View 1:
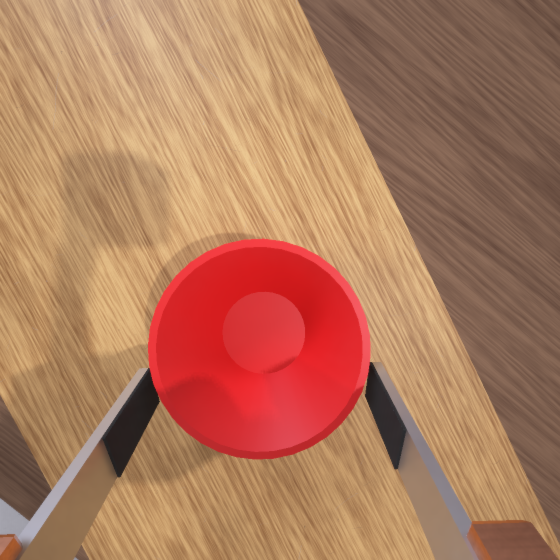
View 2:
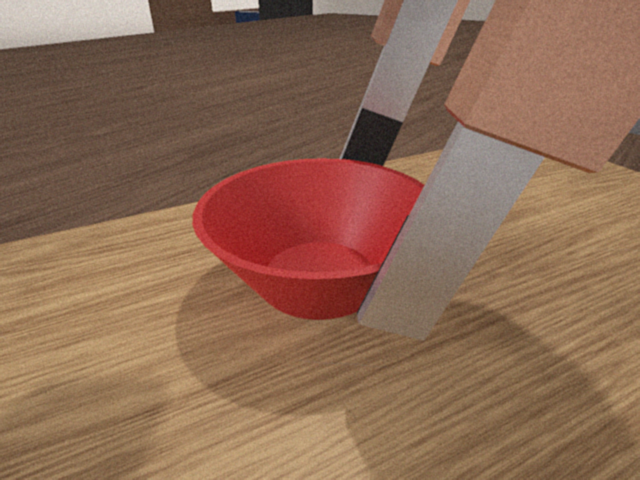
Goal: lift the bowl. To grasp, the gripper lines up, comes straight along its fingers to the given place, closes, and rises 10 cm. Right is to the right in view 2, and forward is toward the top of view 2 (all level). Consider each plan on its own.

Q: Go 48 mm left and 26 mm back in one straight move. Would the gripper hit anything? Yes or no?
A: Yes

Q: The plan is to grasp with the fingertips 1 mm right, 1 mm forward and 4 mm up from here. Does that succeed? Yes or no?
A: Yes

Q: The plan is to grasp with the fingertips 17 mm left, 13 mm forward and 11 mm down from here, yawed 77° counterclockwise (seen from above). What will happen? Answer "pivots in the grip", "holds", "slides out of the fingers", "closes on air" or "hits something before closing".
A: holds

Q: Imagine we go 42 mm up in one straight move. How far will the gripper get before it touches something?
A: All the way

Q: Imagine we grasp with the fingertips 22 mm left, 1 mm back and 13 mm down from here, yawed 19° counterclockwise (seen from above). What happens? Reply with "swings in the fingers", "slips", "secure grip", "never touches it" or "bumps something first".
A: secure grip

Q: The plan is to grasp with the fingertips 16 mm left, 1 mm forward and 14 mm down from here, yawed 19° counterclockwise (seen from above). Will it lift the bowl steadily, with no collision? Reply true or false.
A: true

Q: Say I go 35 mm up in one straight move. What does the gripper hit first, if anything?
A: Nothing
